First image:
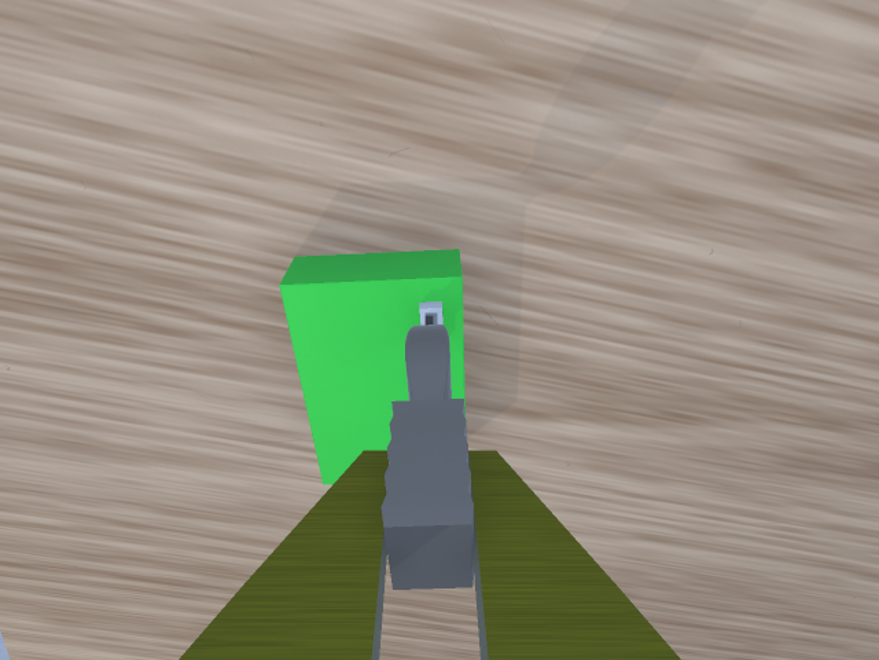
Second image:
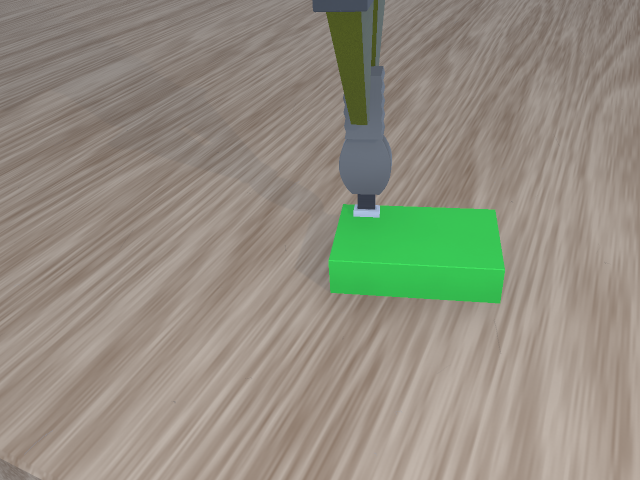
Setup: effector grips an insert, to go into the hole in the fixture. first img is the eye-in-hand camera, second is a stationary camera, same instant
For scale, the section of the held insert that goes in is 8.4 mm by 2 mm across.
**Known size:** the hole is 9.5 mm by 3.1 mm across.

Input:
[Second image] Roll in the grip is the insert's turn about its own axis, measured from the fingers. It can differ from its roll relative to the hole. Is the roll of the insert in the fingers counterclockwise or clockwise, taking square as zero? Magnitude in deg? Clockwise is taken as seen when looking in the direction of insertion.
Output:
3° counterclockwise
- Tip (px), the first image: (430, 328)
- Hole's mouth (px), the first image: (432, 328)
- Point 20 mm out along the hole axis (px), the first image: (432, 374)
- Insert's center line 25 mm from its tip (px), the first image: (430, 388)
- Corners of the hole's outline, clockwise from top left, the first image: (425, 312), (437, 312), (438, 343), (427, 344)
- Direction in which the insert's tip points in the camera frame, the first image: [0.00, -0.51, 0.86]
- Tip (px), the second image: (366, 208)
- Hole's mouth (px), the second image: (366, 207)
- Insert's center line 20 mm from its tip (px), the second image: (365, 171)
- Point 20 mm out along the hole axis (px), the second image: (366, 171)
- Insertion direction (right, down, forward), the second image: [0.06, 0.83, 0.55]
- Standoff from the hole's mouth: 0.2 mm
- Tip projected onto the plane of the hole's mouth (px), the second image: (366, 208)
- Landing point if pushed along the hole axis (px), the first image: (430, 328)

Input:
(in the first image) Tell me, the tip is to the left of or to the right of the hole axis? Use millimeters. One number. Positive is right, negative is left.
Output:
-0.5
